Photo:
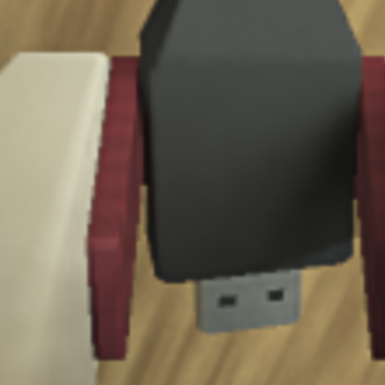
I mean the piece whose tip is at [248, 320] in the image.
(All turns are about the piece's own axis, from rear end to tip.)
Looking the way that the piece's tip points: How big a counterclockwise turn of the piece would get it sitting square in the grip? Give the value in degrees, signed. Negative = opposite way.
-10
